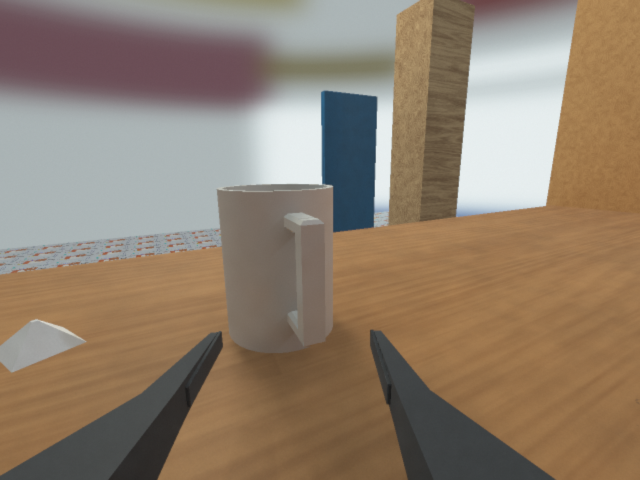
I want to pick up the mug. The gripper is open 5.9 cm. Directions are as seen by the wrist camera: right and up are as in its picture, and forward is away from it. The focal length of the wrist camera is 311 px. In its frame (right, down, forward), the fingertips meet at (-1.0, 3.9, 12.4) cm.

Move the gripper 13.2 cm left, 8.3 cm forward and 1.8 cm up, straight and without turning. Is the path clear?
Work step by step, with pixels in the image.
Path of the gripper's tip: (296, 338) to (107, 271)
Height above the table: 4.2 cm to 4.2 cm
Nothing is in the way.
Answer: Yes

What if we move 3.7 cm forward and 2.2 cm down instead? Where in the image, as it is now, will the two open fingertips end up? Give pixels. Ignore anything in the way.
(244, 357) and (358, 356)

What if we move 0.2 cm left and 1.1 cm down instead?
(218, 366) and (365, 365)
